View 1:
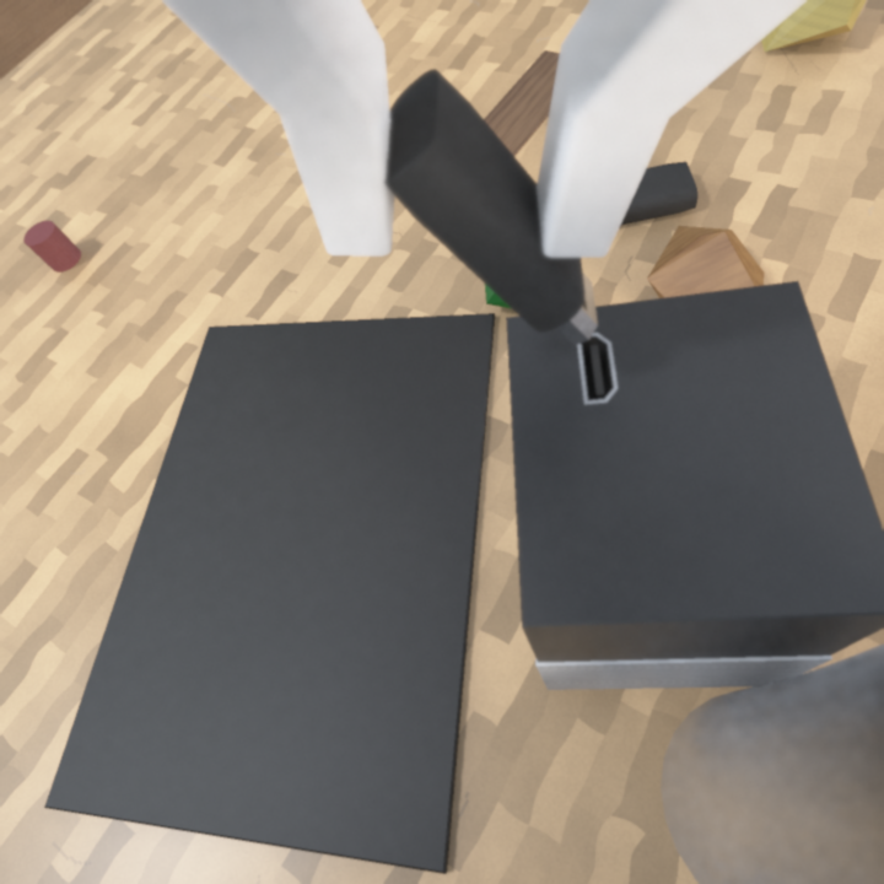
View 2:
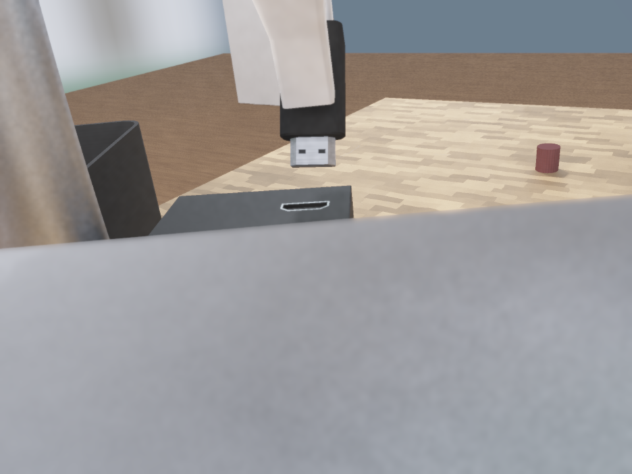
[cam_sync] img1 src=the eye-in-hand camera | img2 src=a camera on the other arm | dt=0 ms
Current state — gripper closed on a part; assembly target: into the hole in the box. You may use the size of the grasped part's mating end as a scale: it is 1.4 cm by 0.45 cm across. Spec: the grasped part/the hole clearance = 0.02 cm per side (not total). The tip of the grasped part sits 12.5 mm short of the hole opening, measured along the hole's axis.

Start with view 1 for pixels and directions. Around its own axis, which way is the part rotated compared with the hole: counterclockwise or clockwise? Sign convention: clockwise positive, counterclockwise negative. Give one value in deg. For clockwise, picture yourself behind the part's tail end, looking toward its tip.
0

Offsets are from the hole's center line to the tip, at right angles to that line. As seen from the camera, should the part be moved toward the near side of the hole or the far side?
near

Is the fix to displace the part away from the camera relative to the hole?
No

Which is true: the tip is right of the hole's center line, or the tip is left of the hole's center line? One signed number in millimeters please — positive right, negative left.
-2

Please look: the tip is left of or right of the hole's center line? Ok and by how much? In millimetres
left, 2 mm

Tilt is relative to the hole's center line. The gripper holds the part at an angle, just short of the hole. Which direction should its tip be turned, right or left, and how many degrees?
Left, 29 degrees

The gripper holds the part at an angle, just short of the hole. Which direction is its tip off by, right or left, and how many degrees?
Right, 29 degrees

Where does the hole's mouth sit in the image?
(597, 367)

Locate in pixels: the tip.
(583, 309)

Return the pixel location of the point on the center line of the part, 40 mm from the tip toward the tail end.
(431, 147)

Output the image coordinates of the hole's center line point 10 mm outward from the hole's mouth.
(597, 334)

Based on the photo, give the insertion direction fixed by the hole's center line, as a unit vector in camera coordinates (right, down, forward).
[0.21, 0.46, 0.86]

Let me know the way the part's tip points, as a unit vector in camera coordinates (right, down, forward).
[0.65, 0.40, 0.64]

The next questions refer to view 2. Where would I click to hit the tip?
(312, 166)

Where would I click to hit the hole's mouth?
(304, 206)

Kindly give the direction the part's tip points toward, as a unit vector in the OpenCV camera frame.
[0.00, 1.00, -0.04]

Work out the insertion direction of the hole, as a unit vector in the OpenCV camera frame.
[0.10, 0.89, 0.44]

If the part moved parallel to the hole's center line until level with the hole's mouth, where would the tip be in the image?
(316, 203)

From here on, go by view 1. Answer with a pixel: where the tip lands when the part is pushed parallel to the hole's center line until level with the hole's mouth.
(584, 352)

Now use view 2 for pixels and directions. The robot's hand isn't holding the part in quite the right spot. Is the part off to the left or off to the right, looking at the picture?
It's off to the right.
